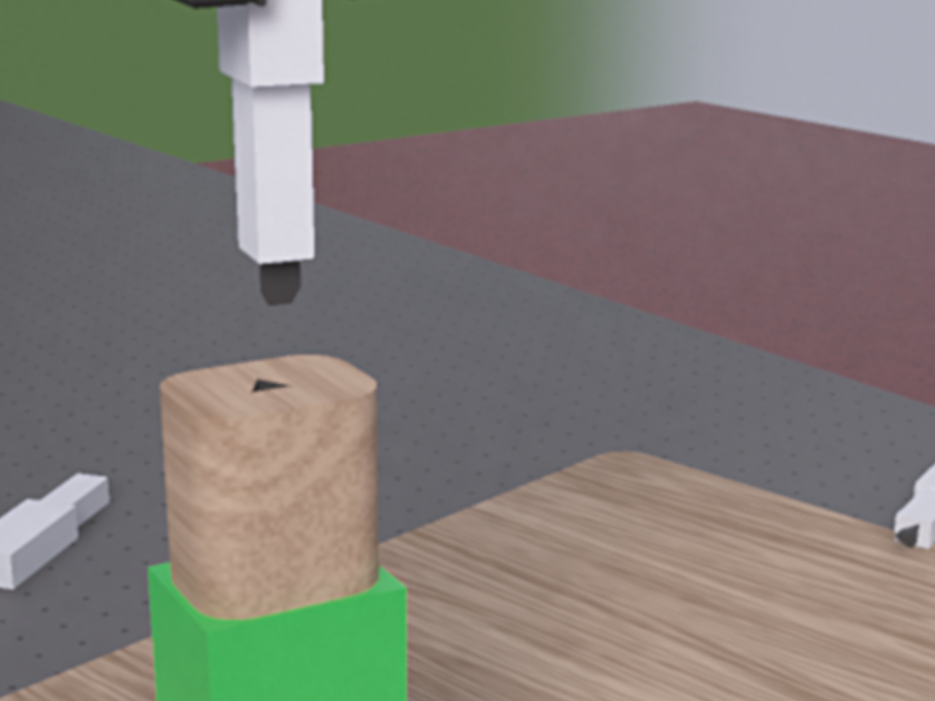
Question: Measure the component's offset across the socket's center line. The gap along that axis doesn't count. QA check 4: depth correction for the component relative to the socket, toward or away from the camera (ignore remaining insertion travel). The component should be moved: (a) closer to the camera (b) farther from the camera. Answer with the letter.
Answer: a
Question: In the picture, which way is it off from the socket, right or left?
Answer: right
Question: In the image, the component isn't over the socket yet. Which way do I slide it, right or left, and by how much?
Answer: Left, 2 mm
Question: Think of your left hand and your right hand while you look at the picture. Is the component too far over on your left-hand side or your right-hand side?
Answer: It's too far over on the right-hand side.
